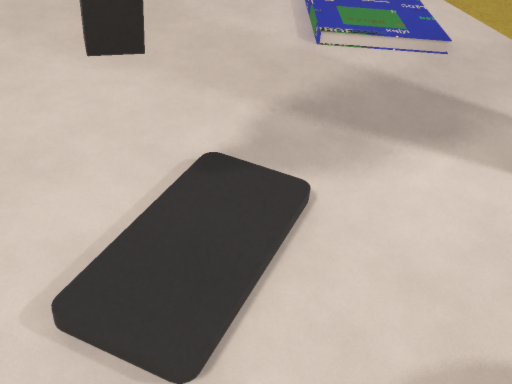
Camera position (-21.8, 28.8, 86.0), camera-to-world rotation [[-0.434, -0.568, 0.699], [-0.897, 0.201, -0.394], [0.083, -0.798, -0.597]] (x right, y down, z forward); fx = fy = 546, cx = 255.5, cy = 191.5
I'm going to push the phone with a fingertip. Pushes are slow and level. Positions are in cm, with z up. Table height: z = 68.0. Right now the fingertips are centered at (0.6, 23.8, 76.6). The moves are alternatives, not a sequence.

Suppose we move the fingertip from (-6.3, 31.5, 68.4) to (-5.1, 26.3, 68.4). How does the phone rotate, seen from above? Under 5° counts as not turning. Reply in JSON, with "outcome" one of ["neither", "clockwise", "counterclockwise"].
{"outcome": "neither"}

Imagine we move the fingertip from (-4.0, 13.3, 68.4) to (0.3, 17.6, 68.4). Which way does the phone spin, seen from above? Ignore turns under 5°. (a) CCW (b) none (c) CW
a

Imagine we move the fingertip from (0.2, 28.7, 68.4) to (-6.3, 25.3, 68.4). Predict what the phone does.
It slides, and turns counterclockwise by about 25° (seen from above).

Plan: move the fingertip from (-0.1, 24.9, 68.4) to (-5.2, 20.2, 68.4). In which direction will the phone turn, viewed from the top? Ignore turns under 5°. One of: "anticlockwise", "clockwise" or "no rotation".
no rotation

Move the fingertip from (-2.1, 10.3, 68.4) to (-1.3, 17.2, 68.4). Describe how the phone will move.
It slides, and turns counterclockwise by about 10° (seen from above).
